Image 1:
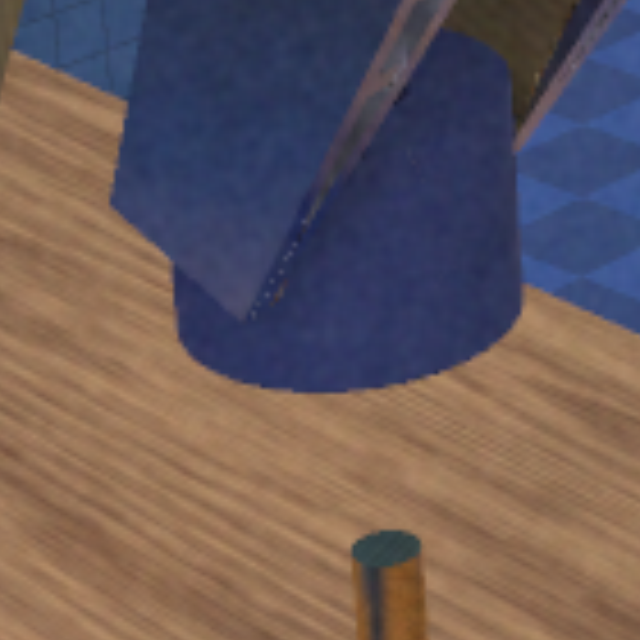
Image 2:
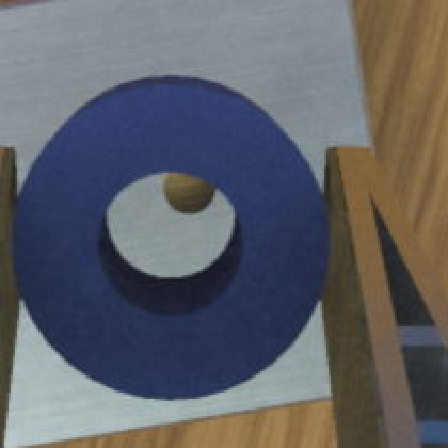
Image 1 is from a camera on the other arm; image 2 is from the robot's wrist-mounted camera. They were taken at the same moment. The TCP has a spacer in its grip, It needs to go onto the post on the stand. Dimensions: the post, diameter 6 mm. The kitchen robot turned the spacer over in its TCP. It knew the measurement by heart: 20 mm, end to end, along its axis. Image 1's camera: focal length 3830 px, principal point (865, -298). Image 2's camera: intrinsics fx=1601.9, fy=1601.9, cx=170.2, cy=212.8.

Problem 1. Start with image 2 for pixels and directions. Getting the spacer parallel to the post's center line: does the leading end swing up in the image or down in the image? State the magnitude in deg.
0 deg

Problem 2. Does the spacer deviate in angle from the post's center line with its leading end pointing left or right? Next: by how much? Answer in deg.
0 deg
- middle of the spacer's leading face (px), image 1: (351, 312)
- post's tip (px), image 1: (386, 548)
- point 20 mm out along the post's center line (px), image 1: (370, 336)
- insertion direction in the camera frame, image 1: [0.03, 0.95, 0.30]
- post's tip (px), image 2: (189, 188)
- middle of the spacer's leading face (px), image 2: (170, 215)
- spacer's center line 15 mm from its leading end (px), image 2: (170, 236)
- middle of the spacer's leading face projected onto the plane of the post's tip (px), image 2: (170, 188)
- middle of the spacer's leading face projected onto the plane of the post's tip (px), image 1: (370, 560)
